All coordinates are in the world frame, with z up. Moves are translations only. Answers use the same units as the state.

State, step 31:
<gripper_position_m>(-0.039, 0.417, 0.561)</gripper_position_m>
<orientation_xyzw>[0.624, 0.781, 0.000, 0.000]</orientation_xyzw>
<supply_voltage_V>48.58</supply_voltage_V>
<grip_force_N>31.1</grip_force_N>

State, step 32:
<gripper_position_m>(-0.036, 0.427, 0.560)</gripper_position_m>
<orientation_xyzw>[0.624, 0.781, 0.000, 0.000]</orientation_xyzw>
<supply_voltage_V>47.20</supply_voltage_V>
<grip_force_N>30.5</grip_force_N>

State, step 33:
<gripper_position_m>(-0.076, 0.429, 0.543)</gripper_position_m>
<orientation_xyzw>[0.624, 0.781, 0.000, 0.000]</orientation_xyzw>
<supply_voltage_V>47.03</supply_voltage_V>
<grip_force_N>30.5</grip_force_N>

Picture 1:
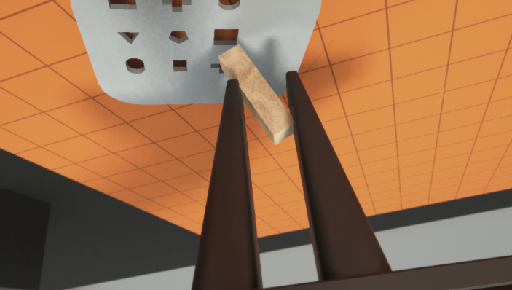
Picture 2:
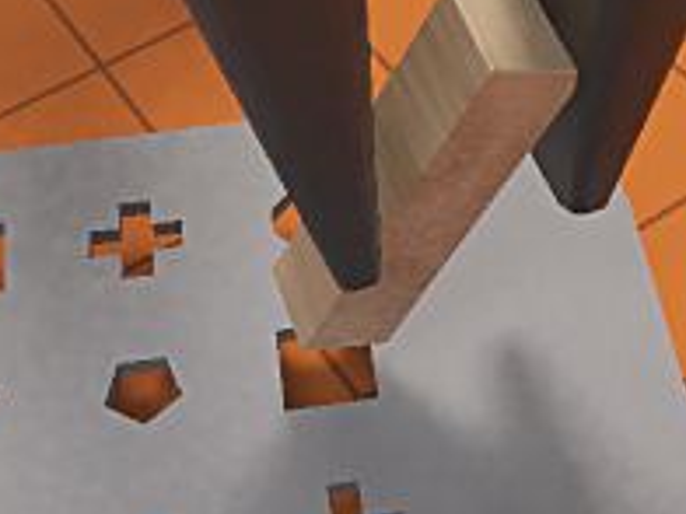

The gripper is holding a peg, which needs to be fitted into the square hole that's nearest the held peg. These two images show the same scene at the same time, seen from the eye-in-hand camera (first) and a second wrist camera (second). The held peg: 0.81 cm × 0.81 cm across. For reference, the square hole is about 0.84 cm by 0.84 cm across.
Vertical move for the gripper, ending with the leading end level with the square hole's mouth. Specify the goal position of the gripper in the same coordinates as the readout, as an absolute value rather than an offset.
(-0.076, 0.429, 0.534)
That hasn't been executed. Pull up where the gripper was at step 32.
(-0.036, 0.427, 0.560)
